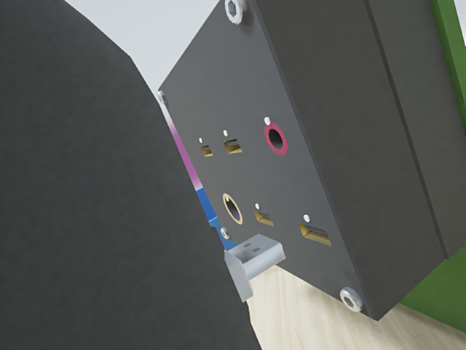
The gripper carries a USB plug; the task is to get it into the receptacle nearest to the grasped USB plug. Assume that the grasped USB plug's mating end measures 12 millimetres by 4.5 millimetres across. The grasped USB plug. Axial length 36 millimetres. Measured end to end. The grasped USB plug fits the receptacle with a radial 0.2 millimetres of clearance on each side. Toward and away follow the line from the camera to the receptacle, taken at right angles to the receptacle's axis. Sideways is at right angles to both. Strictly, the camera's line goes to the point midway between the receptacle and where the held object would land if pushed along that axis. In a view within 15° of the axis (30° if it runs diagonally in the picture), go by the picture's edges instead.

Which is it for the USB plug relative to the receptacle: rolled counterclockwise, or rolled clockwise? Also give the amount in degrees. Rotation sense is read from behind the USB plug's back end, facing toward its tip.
counterclockwise, 1°
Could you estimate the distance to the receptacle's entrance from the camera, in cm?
9.1 cm
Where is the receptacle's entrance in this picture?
[313, 234]
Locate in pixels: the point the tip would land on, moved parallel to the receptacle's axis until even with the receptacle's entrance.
[307, 220]
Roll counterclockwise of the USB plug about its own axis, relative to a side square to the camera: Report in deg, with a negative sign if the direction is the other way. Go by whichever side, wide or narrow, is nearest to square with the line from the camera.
-26
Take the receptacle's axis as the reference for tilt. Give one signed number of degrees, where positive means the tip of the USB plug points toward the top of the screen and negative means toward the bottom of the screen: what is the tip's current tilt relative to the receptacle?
-3
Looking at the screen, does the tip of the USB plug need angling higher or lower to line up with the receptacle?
Higher
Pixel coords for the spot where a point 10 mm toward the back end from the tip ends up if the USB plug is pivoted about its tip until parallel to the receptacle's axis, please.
[241, 264]
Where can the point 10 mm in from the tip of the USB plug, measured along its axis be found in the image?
[240, 263]
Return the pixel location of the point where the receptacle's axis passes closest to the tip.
[278, 258]
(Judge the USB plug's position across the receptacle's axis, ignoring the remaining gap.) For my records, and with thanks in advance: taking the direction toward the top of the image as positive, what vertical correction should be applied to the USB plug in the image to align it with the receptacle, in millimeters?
-3.9 mm
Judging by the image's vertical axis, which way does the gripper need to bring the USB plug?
Down
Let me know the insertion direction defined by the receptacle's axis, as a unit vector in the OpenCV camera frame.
[0.83, -0.44, 0.35]
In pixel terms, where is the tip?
[271, 244]
